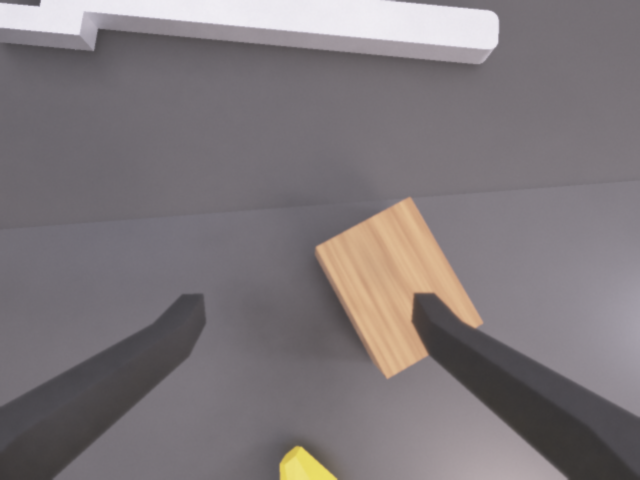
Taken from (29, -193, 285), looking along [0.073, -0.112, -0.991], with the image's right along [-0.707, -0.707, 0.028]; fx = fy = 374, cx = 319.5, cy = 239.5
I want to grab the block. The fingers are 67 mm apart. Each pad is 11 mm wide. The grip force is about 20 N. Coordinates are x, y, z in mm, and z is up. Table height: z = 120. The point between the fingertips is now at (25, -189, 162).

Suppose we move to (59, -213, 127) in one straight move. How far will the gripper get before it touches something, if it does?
About 18 mm
